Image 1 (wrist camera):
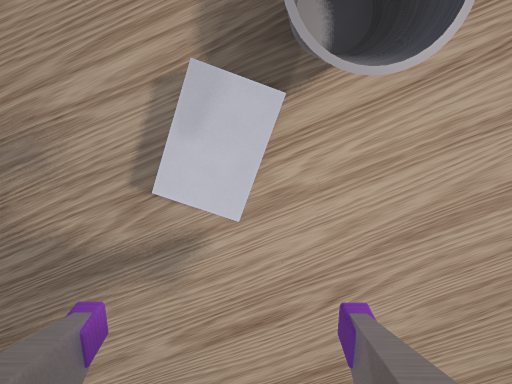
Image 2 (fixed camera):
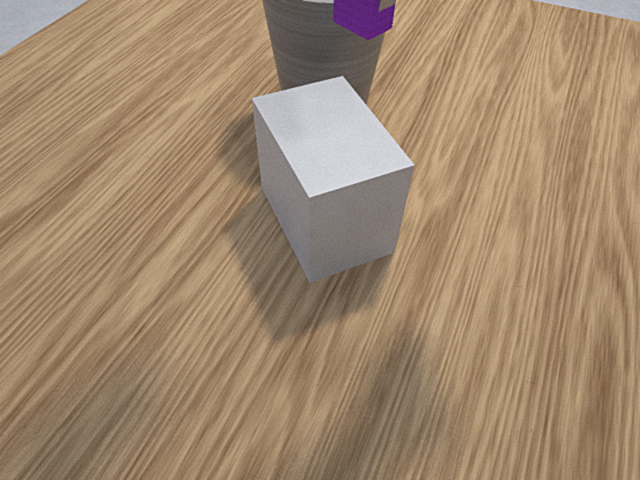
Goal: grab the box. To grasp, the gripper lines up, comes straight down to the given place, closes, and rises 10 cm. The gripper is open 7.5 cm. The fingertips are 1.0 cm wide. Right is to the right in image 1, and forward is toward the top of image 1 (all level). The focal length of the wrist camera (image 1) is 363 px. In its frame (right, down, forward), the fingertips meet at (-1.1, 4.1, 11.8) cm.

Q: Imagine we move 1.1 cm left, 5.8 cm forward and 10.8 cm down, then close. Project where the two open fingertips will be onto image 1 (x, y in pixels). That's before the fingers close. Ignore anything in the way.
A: (149, 112) and (282, 113)

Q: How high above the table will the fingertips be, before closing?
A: 2.8 cm

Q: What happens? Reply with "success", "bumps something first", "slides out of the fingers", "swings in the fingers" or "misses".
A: success

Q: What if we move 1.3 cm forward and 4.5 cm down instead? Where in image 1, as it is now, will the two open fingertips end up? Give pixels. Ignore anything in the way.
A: (144, 229) and (317, 230)

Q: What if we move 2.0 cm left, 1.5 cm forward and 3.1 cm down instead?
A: (82, 236) and (271, 237)

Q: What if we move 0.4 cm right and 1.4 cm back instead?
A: (125, 354) and (348, 355)

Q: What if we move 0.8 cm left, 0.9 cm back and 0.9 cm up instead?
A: (74, 360) and (317, 360)

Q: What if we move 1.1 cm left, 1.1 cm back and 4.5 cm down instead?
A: (125, 277) and (291, 277)

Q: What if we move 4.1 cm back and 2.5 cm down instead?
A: (141, 365) and (319, 366)
